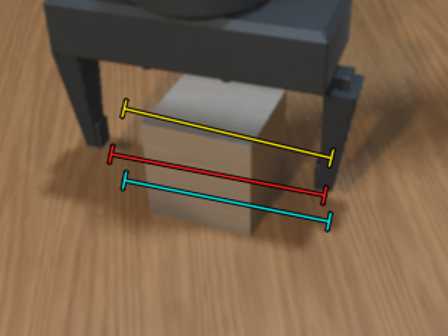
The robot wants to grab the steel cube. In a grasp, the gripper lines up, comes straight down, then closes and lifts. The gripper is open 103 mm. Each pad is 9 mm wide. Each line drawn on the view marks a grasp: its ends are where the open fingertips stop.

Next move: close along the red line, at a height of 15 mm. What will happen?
It's held firmly, and lifts cleanly.
